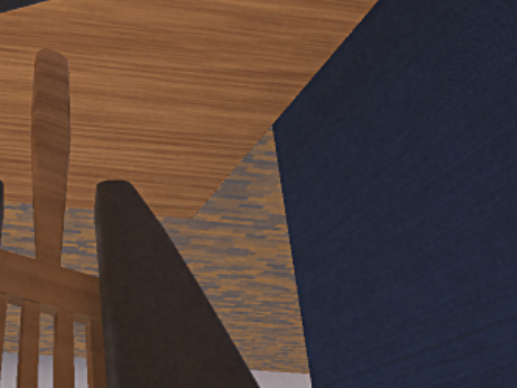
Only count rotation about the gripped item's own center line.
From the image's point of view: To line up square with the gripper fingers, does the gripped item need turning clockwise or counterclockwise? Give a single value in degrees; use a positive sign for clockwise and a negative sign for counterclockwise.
-18
